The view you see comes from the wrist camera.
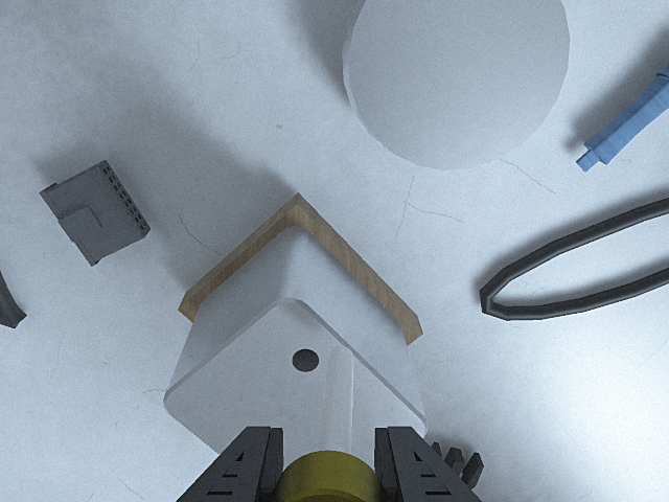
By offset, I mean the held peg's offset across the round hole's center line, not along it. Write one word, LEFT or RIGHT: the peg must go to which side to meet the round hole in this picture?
LEFT
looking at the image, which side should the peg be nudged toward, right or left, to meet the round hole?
left
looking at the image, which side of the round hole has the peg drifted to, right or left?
right
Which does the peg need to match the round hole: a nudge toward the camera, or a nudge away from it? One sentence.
It needs a nudge away from the camera.
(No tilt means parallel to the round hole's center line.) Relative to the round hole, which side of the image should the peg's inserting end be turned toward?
Left
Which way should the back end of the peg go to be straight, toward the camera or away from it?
Away from the camera, by 9.9°.
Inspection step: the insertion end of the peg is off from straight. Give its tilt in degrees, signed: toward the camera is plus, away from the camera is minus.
-9.9°
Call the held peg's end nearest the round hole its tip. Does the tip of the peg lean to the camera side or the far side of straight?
It leans to the far side, by 9.9°.
